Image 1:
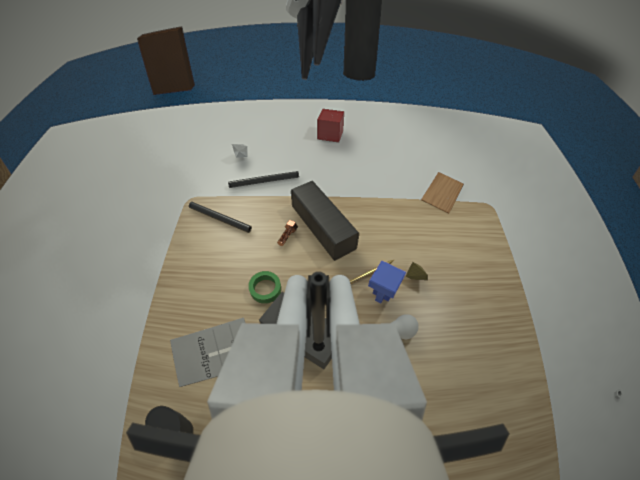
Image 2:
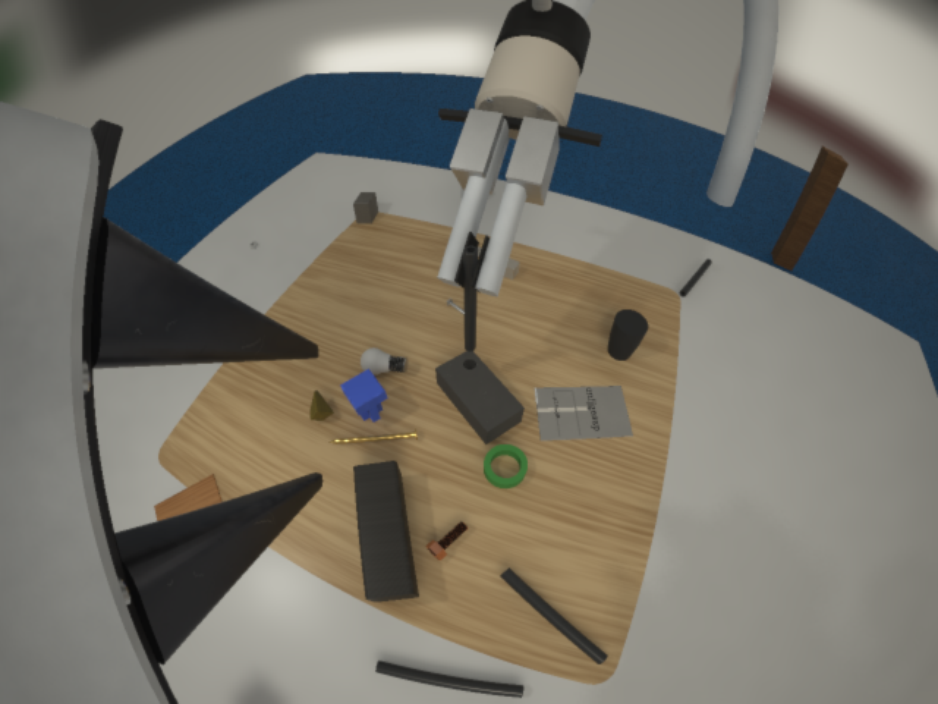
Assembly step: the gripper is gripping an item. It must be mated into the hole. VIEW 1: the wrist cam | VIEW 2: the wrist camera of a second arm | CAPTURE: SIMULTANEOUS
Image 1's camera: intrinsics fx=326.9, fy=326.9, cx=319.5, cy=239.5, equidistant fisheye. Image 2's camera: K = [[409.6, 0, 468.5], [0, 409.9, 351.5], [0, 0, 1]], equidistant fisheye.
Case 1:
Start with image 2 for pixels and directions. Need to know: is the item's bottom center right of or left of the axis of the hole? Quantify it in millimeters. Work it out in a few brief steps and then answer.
Bottom at [470, 347], hole at [469, 364]
Gap along the axis ≈ 21.1 mm
Pushed straight in, it lands at [469, 363]
Its miss has a component of 0.2 px right
Scale that way ≈ 1.25 px/mm
Offset = 0.2 / 1.25 = 0.2 mm
=> right, 0.2 mm
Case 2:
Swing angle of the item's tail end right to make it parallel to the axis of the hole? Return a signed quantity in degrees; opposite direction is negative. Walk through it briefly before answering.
Bottom at [470, 347]
50 mm back along its center line: [470, 300]
If it were straight, that would be at [470, 300]
The difference has a component of 0.3 px left
At about 1.49 px/mm, that's 0.3 / 1.49 = 0.2 mm
Its tail end leans asin(0.2 / 50) = 0° that way
=> 0
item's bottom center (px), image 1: [318, 338]
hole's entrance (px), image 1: [318, 345]
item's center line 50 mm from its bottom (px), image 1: [318, 311]
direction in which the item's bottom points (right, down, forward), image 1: [0.00, 0.61, 0.79]
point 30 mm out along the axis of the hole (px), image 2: [469, 340]
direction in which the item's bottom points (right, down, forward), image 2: [0.00, 0.62, 0.78]
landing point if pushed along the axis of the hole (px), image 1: [318, 346]
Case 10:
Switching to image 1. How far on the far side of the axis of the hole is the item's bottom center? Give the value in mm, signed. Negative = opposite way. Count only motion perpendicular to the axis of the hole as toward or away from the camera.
-0.7
